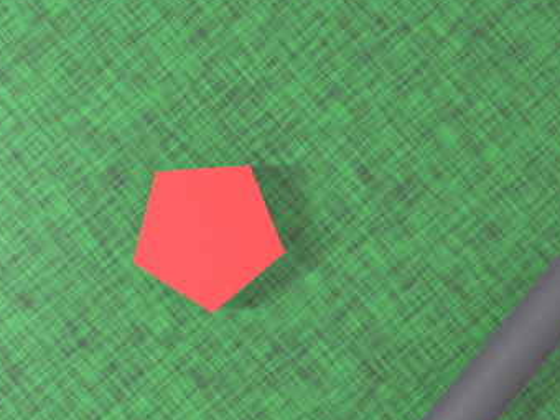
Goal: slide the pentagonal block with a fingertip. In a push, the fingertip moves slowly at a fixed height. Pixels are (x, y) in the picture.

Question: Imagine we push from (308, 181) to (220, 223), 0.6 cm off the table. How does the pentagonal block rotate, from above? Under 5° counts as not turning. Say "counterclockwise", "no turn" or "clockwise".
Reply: no turn
